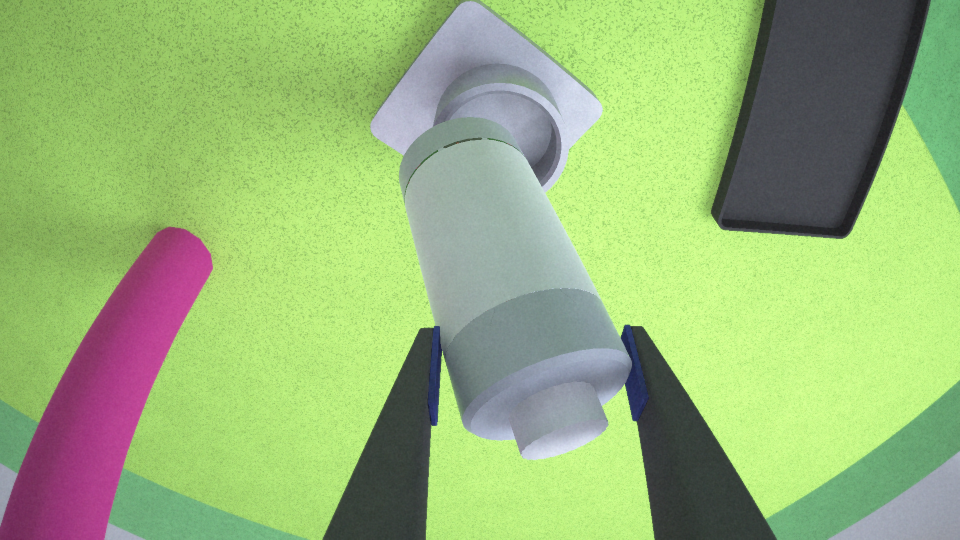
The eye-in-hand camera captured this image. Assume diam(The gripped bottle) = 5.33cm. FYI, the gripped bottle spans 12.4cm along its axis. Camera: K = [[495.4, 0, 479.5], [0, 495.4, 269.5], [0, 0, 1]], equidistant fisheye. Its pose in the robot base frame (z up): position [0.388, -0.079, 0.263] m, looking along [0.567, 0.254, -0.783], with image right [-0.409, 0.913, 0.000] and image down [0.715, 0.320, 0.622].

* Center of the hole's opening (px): [499, 149]
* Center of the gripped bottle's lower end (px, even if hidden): [459, 167]
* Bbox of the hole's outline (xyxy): [441, 94, 556, 199]
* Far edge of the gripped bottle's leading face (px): [458, 209]
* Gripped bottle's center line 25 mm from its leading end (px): [474, 205]
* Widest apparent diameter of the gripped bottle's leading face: 114 px
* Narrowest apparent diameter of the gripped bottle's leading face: 86 px
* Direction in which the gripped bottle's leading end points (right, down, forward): [-0.27, -0.75, 0.61]
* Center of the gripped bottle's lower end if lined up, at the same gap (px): [501, 169]
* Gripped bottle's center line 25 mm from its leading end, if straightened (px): [457, 196]
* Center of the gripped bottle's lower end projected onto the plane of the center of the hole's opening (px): [461, 147]

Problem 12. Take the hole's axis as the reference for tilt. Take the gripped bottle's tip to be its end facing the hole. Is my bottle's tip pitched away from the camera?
No.

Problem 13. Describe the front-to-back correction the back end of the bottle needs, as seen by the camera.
Leaning toward the camera

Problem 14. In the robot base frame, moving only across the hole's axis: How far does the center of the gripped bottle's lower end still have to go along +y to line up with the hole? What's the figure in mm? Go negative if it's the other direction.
+16.8

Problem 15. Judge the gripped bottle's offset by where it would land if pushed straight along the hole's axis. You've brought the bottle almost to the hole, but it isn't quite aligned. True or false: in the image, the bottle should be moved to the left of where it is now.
False

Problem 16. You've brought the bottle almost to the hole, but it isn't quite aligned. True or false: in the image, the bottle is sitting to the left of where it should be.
True

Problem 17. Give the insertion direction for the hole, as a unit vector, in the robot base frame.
[0.00, 0.00, -1.00]

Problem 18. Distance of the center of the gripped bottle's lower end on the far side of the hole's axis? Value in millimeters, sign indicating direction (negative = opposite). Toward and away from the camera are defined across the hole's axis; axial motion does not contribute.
-1.1

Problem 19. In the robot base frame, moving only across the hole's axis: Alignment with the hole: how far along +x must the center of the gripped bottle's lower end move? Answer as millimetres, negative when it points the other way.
-6.3

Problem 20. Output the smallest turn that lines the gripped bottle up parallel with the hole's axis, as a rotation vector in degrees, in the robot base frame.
[19, -5, 0]

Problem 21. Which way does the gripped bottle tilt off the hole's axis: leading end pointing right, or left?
Left

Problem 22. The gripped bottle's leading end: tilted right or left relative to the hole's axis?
Left

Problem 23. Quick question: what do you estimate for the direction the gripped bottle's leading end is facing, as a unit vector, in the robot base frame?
[-0.08, -0.33, -0.94]
